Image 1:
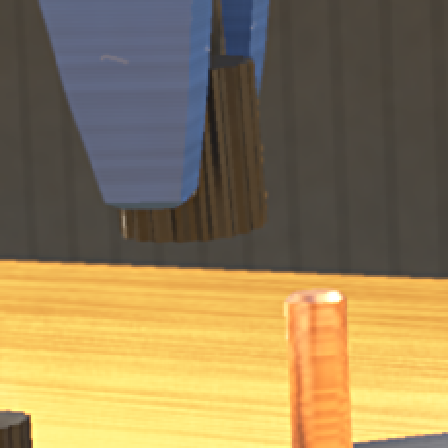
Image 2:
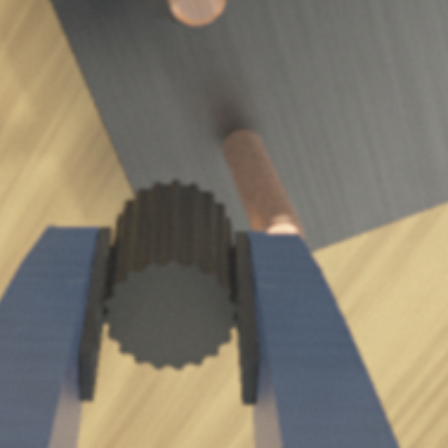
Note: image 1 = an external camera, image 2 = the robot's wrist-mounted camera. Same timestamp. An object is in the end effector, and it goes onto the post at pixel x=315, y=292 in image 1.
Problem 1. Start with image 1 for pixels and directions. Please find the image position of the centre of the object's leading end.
[195, 226]

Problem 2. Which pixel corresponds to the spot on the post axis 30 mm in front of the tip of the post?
[306, 69]

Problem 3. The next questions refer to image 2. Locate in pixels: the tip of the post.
[281, 239]

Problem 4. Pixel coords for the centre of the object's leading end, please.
[173, 230]

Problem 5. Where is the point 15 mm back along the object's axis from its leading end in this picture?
[171, 293]

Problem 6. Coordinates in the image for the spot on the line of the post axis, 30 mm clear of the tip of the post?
[334, 363]

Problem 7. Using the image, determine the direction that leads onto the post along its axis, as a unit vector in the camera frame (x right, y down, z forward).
[-0.17, -0.44, 0.88]

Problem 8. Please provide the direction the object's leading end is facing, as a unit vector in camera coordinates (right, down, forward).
[-0.02, -0.43, 0.90]

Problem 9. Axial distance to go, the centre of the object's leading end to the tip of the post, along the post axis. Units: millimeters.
10.8 mm

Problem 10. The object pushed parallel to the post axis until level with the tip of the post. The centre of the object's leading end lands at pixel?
[164, 192]

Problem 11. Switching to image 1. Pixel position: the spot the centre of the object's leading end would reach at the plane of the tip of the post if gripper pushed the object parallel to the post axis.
[199, 314]

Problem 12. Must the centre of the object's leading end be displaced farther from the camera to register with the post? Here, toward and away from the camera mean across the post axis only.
Yes

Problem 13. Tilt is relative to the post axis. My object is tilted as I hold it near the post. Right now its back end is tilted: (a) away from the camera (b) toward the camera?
b

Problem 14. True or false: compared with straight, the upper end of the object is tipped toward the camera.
True
